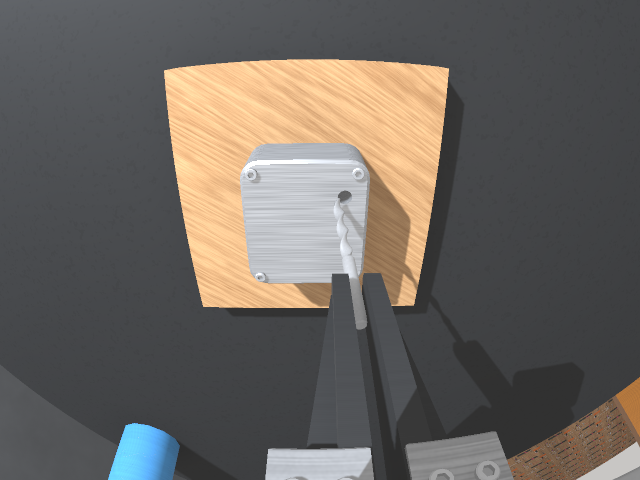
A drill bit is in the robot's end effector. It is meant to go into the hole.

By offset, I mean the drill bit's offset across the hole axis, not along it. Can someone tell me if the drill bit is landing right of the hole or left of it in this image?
It's landing left of it.
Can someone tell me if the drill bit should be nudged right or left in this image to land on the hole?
It should be nudged right.
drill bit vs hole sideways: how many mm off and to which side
3.7 mm, left
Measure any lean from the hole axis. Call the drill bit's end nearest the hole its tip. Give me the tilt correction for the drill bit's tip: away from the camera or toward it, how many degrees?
Away from the camera, 10.5°
